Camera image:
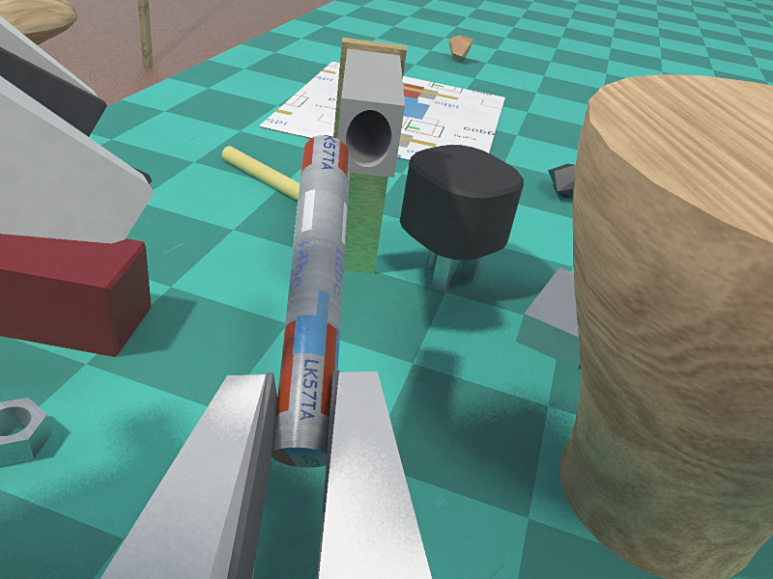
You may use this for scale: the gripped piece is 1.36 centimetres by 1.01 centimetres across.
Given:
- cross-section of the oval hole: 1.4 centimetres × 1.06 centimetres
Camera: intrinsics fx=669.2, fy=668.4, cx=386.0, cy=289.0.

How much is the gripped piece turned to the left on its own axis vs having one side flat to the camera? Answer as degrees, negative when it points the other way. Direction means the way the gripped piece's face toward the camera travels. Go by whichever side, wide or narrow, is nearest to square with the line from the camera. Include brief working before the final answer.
Across its tip, its midline runs from x=303, y=156 to x=350, y=156
Square to the camera, that would run from x=303, y=154 to x=350, y=158
So it's rolled about 9° to the left
Answer: 9
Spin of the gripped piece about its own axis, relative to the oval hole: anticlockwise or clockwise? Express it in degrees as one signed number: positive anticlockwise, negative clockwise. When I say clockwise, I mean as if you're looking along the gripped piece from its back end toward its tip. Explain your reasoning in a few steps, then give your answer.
Across its tip, its midline runs from x=303, y=156 to x=350, y=156
Matched to the oval hole, that would run from x=303, y=154 to x=350, y=158
So it's rolled about 9° anticlockwise
Answer: 9
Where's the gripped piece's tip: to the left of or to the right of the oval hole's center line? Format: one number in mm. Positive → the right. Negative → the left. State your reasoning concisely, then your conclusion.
Tip at x=326, y=156, oval hole at x=368, y=139
Gap along the axis ≈ 12.7 mm
Pushed straight in, it lands at x=330, y=133
Its miss has a component of 38.9 px to the left
Scale that way ≈ 4.37 px/mm
Offset = 38.9 / 4.37 = 8.9 mm
Answer: -8.9
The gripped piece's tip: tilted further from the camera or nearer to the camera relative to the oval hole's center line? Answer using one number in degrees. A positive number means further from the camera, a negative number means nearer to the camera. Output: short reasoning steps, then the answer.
If it were straight, the gripped piece would be seen about 25° from end-on
It's seen about 51° from end-on
Its back end leans 51 - 25 = 26° further from the camera, so its tip points nearer to the camera
Answer: -26
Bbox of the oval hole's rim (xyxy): [345, 110, 391, 167]
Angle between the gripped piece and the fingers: 26 deg
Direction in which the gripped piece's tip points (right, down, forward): [0.02, -0.88, 0.47]
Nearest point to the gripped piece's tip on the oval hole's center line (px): x=368, y=162
